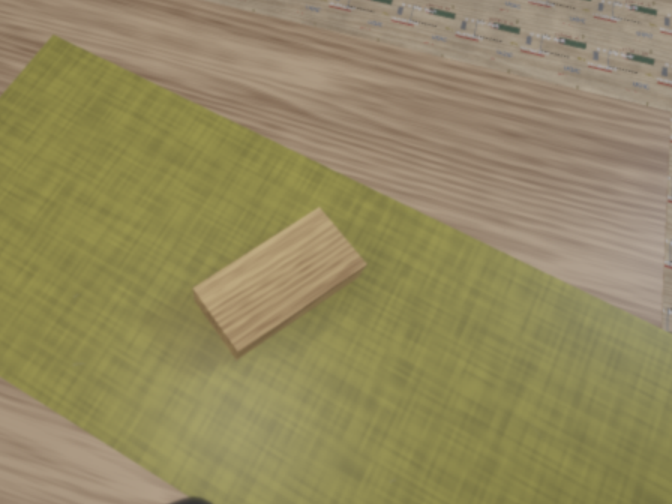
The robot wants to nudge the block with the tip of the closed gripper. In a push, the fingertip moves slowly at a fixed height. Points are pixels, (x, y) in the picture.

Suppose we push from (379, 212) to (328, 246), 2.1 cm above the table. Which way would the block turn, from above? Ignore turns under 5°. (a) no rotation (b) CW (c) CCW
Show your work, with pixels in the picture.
In the picture, it goes mostly left.
The center of mass is at (278, 282).
The push's line passes through the center of mass.
Pushing left, through the center of mass, slides it with almost no turn.
Answer: a
